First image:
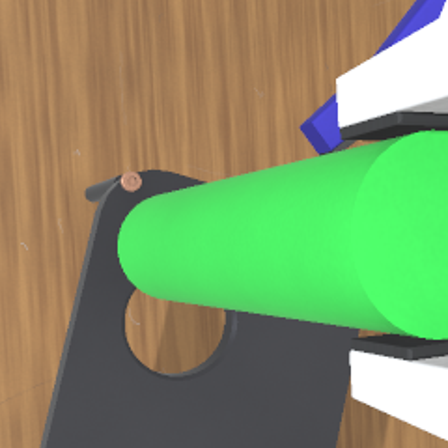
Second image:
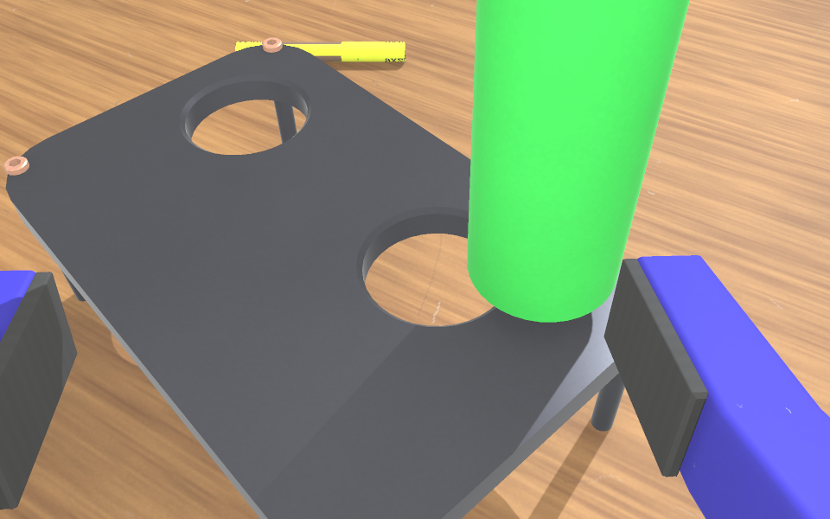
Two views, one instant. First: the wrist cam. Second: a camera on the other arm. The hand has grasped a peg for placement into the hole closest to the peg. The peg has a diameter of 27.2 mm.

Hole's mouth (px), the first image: (181, 321)
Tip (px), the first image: (171, 247)
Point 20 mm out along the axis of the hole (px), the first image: (206, 326)
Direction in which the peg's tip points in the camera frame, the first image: [-0.51, -0.03, 0.86]
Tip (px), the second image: (541, 263)
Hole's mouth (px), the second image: (436, 262)
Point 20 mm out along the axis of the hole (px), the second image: (436, 187)
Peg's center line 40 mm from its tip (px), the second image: (568, 76)
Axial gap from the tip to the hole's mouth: 7.5 mm
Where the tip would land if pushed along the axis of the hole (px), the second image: (537, 289)
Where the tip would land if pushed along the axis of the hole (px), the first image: (163, 247)

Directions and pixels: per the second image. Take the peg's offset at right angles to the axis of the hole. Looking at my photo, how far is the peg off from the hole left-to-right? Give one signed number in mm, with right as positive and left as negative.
+19.7 mm

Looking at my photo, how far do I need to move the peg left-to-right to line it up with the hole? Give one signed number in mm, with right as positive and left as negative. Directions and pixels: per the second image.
-19.7 mm

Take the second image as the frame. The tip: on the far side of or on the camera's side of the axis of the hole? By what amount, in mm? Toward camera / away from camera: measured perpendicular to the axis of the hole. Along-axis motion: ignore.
Camera's side, 5.0 mm

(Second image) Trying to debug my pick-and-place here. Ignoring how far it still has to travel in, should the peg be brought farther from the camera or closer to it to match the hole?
Farther
